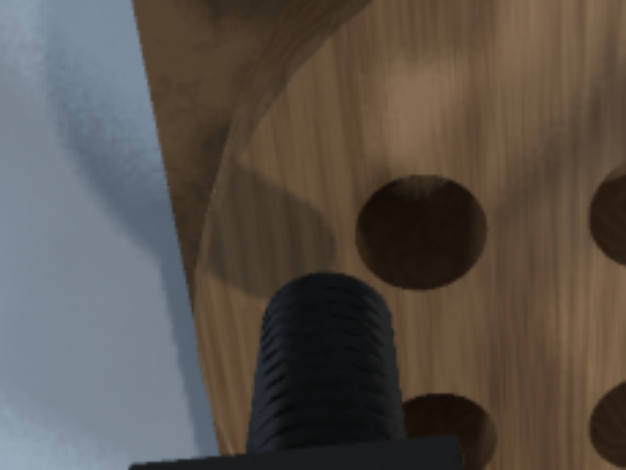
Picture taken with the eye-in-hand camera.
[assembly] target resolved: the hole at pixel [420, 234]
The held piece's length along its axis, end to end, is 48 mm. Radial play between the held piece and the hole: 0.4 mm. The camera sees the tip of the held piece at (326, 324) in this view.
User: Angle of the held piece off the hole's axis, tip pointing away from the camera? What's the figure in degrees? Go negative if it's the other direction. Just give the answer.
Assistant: -1.2
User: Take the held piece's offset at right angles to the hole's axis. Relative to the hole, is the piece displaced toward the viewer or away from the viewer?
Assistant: Away from the viewer
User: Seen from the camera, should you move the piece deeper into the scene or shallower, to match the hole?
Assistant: Shallower
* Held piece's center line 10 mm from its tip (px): (326, 381)
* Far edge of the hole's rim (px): (425, 290)
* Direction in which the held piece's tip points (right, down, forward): [0.01, -0.38, 0.93]
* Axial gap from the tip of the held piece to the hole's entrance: 9.4 mm
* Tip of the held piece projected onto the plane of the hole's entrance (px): (326, 281)
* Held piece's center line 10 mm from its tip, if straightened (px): (326, 379)
